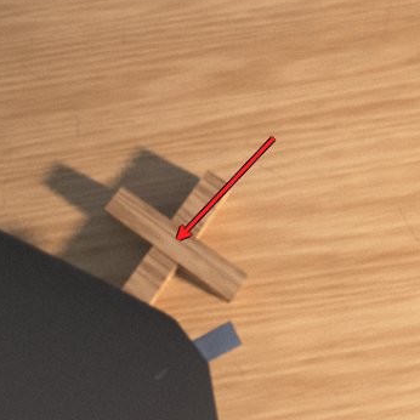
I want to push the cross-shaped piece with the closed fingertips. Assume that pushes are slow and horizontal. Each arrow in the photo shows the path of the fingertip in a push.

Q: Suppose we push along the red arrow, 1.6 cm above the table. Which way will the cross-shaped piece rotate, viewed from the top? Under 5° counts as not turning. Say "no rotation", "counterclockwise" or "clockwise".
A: no rotation
